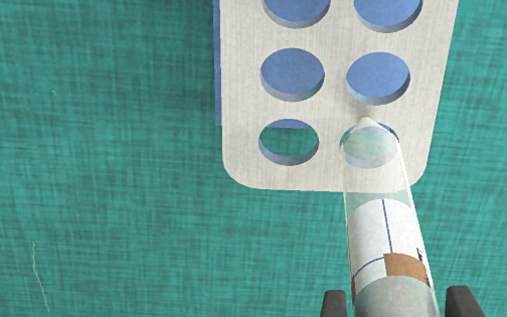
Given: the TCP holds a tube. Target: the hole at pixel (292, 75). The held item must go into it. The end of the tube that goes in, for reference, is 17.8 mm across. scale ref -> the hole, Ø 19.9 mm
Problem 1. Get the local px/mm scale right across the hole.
3.3
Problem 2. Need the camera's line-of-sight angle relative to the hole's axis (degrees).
34
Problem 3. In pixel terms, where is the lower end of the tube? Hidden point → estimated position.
(365, 123)
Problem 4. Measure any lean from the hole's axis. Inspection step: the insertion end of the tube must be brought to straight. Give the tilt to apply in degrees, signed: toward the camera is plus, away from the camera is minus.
6°
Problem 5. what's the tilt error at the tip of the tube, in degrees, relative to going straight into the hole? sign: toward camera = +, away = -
-6°
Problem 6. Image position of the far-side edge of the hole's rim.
(294, 102)
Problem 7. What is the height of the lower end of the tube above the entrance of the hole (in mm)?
0.4
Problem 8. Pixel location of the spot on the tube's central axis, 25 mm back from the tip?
(373, 170)
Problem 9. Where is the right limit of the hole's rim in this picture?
(324, 73)
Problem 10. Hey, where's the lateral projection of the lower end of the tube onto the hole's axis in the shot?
(292, 76)
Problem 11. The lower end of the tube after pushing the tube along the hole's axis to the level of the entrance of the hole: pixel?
(365, 122)
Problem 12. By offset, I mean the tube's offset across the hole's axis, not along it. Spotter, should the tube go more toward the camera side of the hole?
Yes
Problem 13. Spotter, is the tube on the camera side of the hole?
No
